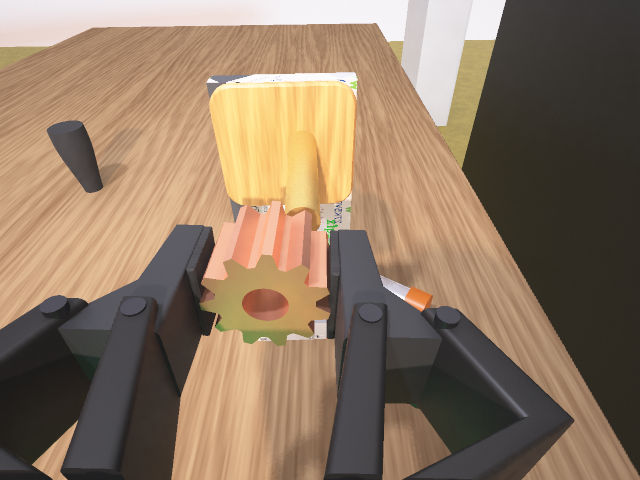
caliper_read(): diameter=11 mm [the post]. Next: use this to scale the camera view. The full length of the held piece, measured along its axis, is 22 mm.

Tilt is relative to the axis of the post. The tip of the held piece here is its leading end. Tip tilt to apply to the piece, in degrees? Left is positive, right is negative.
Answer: +2°

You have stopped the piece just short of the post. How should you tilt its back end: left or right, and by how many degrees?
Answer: Right, 2°

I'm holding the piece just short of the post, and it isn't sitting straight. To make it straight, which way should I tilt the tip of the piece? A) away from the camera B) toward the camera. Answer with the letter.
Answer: B

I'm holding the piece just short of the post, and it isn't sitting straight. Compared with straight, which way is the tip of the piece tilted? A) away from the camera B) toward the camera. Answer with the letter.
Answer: A

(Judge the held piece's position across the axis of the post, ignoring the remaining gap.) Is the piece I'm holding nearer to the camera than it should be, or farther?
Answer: It's farther than it should be.

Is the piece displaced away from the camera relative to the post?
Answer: Yes

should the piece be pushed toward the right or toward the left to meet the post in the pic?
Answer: toward the right
